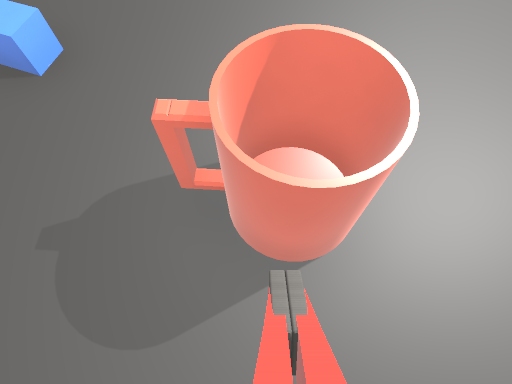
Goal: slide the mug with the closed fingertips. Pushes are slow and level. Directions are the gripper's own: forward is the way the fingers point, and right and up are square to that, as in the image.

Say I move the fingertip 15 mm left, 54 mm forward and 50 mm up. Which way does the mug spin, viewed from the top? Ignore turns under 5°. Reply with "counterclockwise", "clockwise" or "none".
clockwise

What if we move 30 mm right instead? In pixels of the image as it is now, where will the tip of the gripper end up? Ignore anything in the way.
(362, 288)

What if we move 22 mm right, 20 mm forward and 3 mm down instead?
(329, 267)

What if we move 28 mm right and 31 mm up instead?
(364, 218)

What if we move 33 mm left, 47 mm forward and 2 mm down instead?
(213, 235)
